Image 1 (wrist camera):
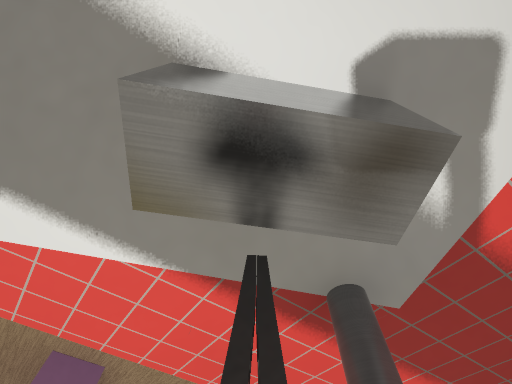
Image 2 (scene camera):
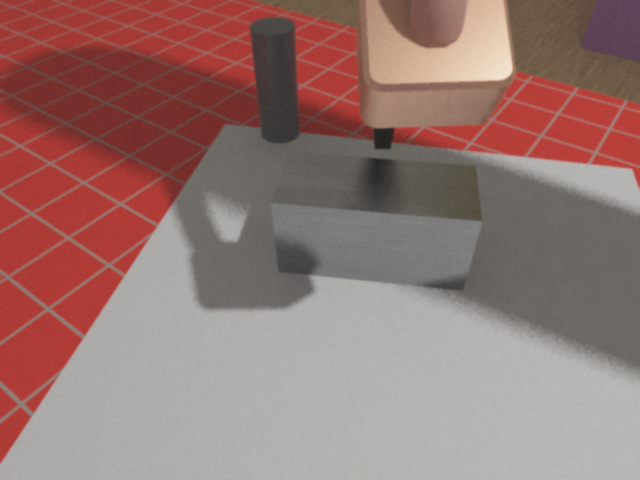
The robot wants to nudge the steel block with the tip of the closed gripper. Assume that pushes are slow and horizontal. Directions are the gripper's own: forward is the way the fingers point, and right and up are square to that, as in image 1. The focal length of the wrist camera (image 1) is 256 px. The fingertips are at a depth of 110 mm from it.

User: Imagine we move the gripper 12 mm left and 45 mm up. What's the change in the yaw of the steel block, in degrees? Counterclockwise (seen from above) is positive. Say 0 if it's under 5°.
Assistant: -23

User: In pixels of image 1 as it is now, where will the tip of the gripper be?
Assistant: [223, 170]

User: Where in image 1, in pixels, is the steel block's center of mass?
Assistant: [277, 148]

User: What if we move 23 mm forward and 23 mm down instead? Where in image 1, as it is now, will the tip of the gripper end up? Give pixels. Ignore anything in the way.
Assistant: [256, 261]

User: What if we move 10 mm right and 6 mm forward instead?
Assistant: [279, 254]
